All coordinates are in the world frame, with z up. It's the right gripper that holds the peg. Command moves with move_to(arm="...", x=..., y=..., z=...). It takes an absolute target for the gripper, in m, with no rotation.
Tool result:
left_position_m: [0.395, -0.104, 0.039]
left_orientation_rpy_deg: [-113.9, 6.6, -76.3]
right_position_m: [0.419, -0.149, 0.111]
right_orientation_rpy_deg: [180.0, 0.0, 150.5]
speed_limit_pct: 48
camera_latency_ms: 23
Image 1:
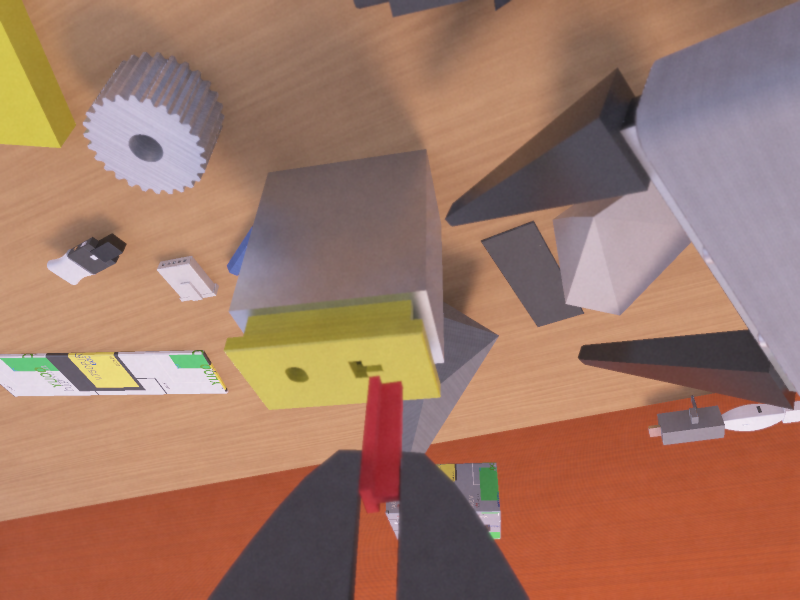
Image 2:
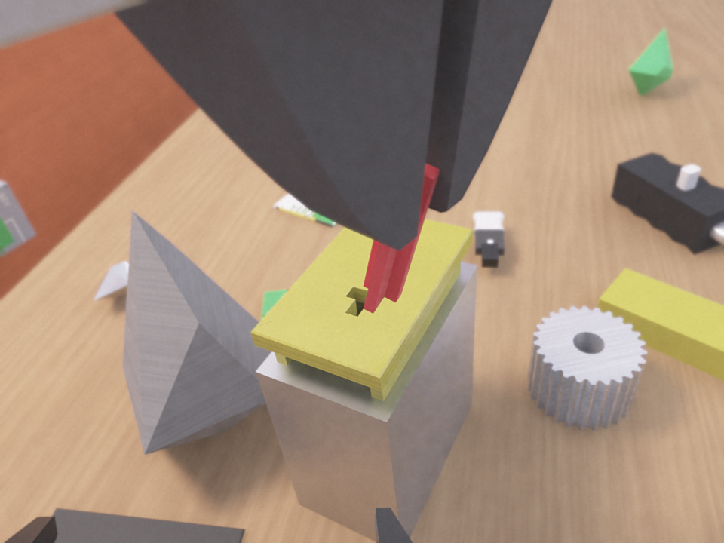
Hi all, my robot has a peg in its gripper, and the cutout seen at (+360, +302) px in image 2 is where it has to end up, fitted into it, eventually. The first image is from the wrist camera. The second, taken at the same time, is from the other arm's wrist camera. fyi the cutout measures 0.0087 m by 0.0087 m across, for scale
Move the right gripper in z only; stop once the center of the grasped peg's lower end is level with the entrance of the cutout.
move_to(arm="right", x=0.419, y=-0.149, z=0.099)

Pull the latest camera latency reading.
23 ms
